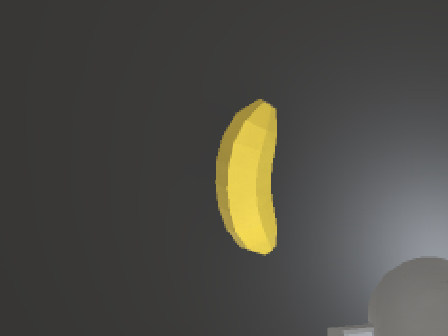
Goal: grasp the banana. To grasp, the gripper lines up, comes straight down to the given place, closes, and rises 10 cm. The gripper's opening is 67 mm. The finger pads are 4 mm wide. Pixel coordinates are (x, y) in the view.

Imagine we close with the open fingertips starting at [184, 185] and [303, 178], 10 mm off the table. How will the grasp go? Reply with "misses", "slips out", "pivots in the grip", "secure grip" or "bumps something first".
secure grip
